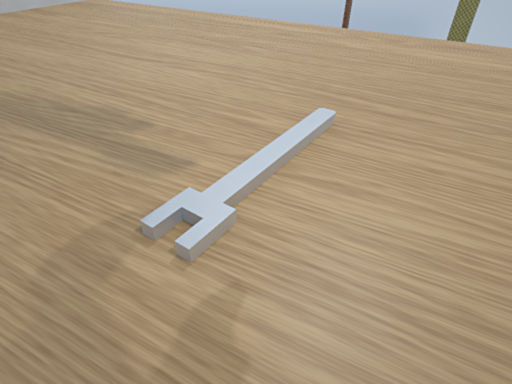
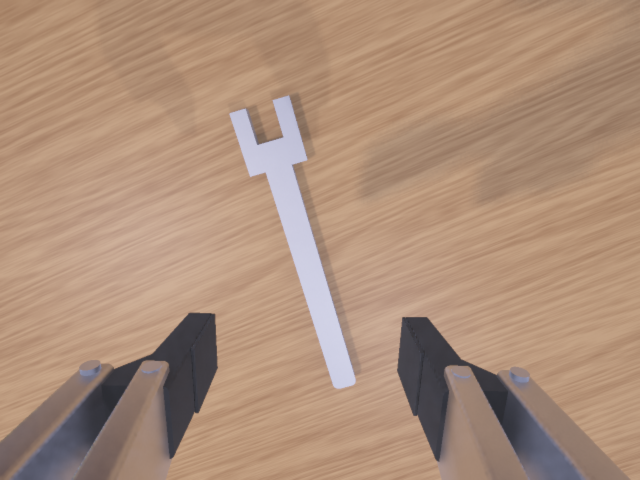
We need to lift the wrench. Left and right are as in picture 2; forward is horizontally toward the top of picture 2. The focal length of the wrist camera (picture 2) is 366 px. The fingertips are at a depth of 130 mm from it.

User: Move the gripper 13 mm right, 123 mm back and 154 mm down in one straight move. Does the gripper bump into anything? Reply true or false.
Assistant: true

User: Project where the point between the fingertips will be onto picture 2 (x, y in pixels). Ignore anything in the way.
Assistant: (326, 376)

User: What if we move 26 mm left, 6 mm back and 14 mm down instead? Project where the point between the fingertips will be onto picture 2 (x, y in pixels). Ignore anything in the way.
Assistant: (243, 338)

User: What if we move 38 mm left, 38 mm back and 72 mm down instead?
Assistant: (244, 336)

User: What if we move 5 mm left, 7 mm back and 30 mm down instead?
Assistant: (297, 320)

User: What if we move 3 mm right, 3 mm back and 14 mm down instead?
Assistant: (317, 331)
